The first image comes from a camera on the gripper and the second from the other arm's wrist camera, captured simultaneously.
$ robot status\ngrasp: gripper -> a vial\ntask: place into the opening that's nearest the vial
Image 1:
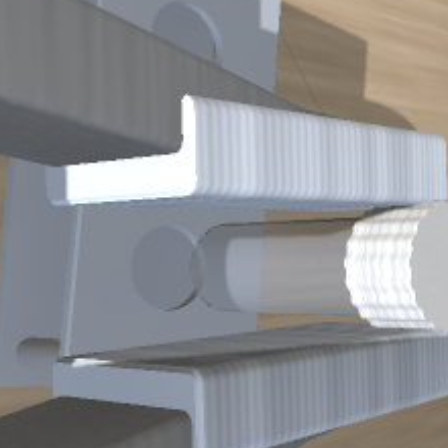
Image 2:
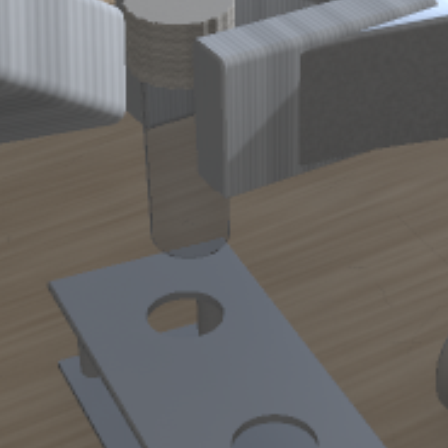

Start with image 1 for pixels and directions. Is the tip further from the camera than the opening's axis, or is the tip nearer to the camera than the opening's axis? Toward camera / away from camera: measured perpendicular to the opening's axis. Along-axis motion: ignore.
Nearer
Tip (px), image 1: (224, 267)
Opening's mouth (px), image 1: (170, 267)
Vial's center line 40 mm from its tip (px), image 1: (431, 265)
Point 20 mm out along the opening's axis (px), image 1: (253, 267)
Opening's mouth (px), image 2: (185, 314)
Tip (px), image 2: (190, 238)
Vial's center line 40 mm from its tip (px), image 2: (179, 20)
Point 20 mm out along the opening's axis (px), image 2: (180, 219)
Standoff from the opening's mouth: 15.5 mm
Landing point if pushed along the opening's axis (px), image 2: (194, 311)
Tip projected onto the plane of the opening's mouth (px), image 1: (160, 268)
